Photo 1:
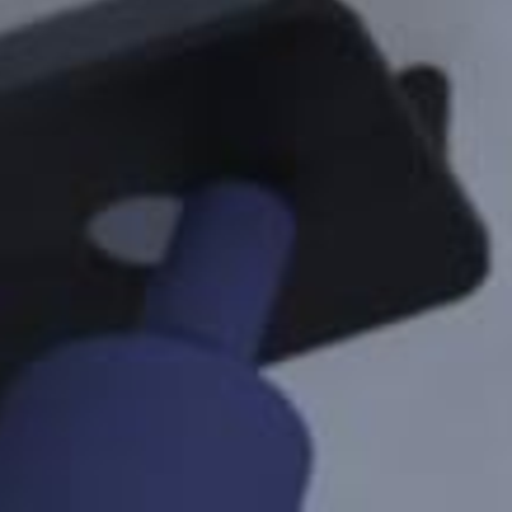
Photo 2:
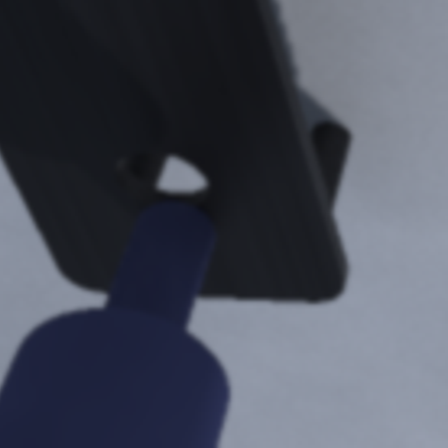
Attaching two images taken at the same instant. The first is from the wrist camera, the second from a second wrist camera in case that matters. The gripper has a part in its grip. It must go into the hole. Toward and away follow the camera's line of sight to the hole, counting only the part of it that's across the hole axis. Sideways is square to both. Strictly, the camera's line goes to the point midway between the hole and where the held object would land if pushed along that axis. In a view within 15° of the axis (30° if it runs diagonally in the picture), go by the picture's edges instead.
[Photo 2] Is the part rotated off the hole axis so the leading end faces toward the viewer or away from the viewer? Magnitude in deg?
10° away

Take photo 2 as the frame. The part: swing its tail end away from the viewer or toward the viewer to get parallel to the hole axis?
away

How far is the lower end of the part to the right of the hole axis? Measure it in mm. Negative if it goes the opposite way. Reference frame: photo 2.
3.2

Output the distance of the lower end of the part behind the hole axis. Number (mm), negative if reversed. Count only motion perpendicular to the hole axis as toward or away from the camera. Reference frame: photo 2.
6.2

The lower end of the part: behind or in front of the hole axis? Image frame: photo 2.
behind
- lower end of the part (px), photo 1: [238, 220]
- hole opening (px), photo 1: [150, 243]
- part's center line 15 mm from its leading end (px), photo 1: [171, 406]
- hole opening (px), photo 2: [161, 181]
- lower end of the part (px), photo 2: [176, 229]
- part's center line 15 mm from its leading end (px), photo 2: [131, 358]
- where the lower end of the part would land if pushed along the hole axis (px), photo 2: [179, 222]
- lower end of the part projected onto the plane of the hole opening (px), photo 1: [239, 210]

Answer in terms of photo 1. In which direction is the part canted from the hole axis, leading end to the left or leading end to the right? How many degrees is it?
10° right

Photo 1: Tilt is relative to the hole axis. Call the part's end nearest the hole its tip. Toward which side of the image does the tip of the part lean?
Right
